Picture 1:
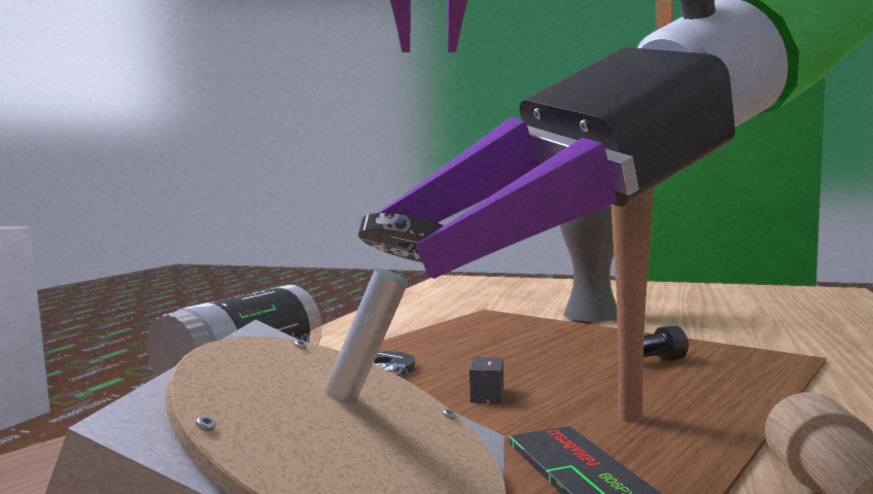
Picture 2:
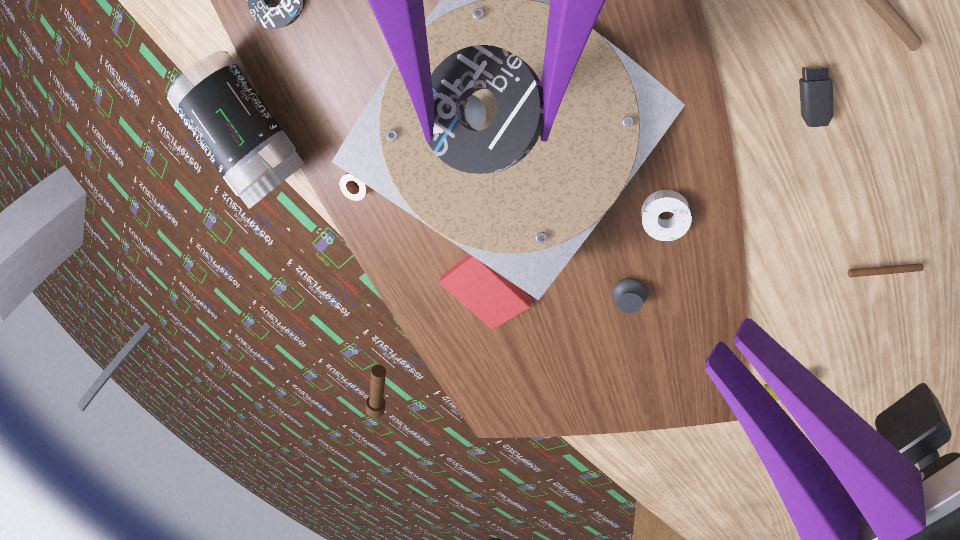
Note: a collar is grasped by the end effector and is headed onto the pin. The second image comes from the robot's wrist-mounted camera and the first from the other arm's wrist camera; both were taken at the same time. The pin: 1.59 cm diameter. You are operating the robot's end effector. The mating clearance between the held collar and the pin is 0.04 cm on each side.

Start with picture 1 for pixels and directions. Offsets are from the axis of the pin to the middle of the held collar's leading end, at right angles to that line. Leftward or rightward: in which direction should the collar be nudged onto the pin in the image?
Leftward

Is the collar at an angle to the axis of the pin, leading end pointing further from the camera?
no
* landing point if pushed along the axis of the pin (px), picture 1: (398, 282)
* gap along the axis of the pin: 16.0 mm

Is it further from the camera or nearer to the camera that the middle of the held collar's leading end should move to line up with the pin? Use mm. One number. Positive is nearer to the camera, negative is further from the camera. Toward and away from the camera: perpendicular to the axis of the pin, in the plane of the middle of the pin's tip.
-6.4

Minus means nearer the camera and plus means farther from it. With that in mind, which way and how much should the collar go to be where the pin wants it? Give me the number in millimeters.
+6.4 mm
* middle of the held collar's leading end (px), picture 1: (413, 248)
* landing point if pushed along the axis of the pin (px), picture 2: (484, 112)

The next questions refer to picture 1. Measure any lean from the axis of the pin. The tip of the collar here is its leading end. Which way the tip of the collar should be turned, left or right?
It should be turned to the left.
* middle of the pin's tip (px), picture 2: (466, 112)
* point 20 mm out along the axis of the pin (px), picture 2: (464, 110)
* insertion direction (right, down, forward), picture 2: [0.00, -0.32, 0.95]
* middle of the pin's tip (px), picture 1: (391, 276)
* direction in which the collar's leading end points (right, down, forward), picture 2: [0.42, -0.25, 0.87]
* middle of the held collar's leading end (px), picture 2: (484, 110)
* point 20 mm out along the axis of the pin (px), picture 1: (409, 234)
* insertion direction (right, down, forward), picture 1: [-0.40, 0.90, 0.16]
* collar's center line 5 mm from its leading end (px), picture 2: (478, 109)

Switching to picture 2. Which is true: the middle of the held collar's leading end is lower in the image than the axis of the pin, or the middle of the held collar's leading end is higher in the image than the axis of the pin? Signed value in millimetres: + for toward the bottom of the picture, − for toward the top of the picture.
-0.2

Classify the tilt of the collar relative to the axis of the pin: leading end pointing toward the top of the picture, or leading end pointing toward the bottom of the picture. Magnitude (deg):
down, 2°
